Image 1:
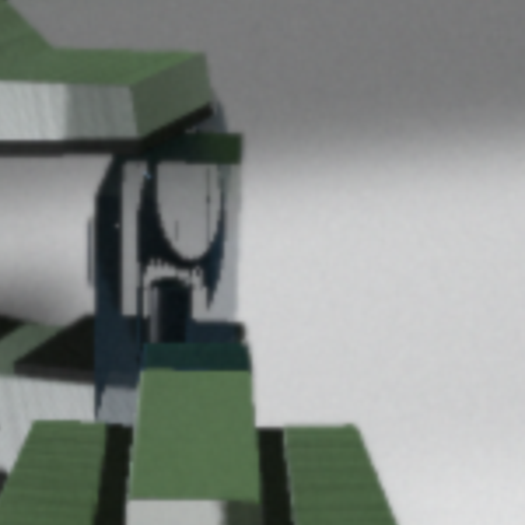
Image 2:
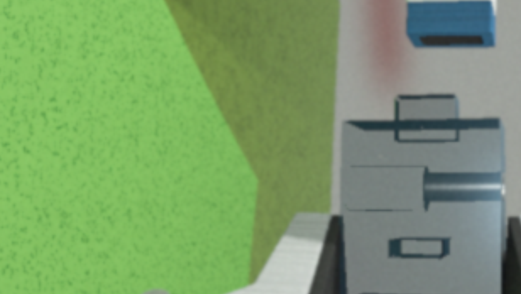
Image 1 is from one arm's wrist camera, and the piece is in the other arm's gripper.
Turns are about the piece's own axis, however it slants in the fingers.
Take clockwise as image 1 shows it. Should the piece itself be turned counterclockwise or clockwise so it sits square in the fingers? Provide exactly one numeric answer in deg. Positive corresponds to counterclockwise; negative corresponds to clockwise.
10
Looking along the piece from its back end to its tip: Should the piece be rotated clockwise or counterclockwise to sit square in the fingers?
Clockwise
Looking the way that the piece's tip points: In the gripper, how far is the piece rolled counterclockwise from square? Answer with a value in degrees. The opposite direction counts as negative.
10
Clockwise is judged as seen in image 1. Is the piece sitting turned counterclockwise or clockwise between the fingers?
Clockwise
